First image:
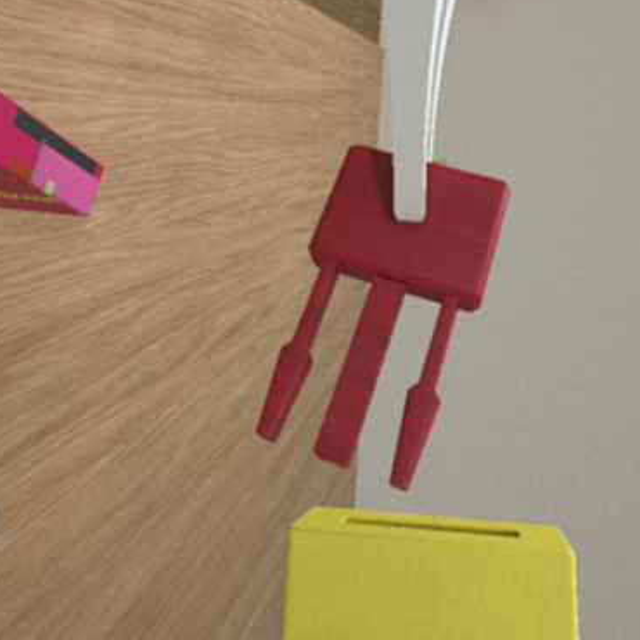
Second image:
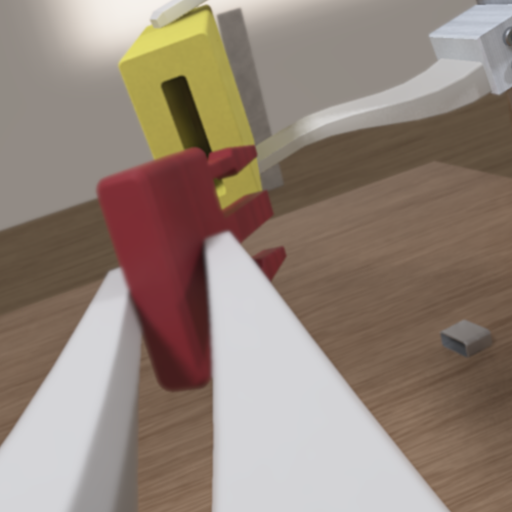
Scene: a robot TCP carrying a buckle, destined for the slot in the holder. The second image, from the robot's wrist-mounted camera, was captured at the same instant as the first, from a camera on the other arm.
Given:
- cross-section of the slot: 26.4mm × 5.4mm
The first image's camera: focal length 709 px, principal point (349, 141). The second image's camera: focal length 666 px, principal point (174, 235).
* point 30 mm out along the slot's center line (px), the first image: (432, 320)
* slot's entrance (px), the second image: (194, 140)

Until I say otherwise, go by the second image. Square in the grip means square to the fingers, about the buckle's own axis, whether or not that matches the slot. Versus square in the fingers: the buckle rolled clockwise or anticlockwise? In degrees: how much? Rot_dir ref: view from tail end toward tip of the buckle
2.6° clockwise

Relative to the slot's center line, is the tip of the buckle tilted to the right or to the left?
right

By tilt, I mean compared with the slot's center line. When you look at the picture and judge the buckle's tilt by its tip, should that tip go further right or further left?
The tip should go further left.
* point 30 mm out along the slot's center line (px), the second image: (188, 193)
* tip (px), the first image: (330, 461)
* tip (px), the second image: (259, 204)
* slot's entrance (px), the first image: (429, 526)

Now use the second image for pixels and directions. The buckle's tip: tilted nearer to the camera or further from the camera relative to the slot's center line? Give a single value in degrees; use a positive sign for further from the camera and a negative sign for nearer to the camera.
10.1

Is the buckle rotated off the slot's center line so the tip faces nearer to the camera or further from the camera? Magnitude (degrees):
10.1° further
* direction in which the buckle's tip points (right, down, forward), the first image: [-0.33, 0.80, -0.49]

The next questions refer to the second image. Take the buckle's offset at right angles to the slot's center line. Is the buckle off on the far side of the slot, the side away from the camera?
Yes
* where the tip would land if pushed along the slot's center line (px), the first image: (326, 530)
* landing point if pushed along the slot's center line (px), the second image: (257, 188)
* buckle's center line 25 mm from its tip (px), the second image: (217, 235)

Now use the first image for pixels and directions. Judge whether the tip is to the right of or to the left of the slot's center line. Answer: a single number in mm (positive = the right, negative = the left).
-15

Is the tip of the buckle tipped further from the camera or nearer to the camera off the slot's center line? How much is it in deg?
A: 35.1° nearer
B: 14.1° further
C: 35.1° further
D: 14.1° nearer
D

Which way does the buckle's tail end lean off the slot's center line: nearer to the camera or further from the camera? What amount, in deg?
14.1° further

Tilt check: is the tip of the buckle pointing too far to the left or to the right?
left

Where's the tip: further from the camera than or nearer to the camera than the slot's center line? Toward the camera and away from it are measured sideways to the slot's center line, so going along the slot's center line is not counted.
nearer
